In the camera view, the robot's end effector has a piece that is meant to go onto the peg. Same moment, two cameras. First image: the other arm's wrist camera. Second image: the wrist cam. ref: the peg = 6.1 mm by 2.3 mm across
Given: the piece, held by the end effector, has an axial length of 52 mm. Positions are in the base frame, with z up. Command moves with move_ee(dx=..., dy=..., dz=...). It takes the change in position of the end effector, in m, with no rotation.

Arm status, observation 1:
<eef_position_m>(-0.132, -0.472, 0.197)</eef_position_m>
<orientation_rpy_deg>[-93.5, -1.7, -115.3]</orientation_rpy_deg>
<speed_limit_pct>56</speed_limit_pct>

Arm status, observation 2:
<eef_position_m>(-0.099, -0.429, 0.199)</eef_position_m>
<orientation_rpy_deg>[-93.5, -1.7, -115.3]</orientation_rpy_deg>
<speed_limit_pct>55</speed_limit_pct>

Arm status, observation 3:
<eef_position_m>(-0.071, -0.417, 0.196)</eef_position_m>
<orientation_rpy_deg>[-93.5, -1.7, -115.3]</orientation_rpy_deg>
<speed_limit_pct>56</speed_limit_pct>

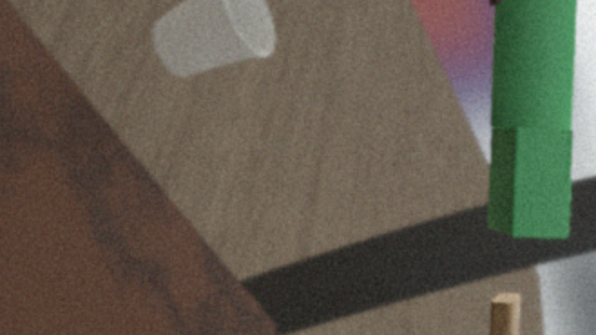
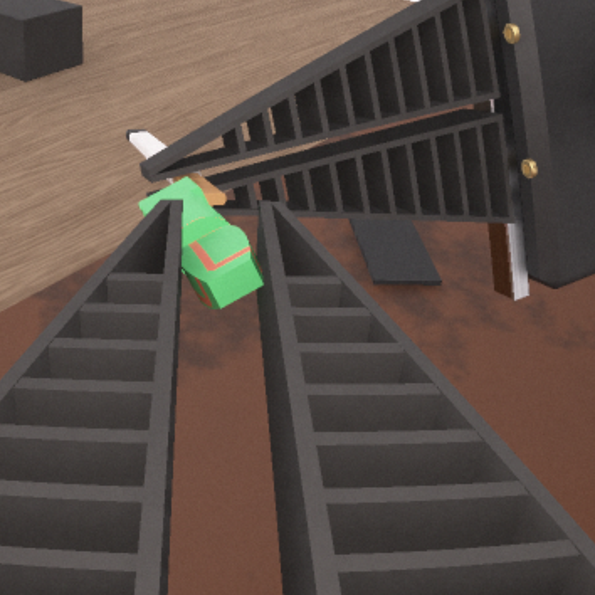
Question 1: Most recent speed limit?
56%
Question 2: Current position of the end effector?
(-0.071, -0.417, 0.196)
